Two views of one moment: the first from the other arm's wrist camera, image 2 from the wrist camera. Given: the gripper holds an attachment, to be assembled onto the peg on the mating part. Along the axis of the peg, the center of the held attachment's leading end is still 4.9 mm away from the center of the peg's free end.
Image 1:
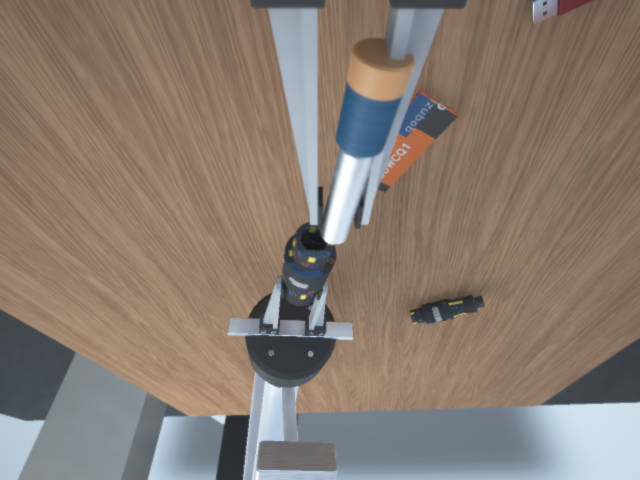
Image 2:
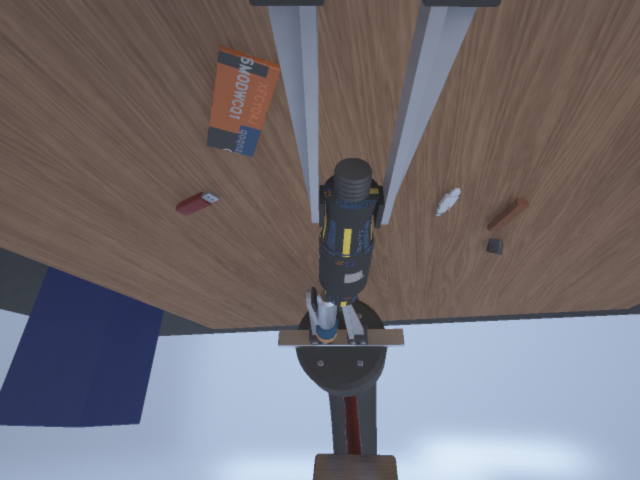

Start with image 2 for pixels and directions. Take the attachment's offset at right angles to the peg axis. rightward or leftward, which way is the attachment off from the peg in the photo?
rightward

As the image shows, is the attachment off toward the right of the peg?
Yes

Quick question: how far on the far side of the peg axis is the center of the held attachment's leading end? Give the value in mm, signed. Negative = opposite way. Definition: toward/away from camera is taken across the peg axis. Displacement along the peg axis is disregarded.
1

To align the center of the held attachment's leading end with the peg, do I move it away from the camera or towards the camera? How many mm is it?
1 mm towards

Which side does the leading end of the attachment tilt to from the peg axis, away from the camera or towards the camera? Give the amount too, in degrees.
9.7° towards

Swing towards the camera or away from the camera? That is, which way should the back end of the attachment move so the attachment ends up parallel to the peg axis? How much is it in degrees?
9.7° towards
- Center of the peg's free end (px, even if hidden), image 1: (333, 234)
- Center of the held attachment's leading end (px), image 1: (314, 239)
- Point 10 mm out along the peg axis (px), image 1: (330, 247)
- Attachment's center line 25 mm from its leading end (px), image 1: (308, 259)
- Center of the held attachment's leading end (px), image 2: (341, 292)
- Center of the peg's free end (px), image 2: (327, 295)
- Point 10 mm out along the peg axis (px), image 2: (327, 289)
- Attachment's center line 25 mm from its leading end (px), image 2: (343, 267)
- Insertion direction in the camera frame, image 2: [0.01, 0.51, 0.86]
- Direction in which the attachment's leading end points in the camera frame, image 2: [0.00, 0.65, 0.76]
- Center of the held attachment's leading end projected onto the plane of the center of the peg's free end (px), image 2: (341, 295)
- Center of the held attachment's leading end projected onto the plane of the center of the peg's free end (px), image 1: (316, 232)

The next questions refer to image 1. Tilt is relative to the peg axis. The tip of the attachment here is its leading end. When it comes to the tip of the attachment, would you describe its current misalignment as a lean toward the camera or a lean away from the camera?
Toward

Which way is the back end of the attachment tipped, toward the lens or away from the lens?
Away from the lens
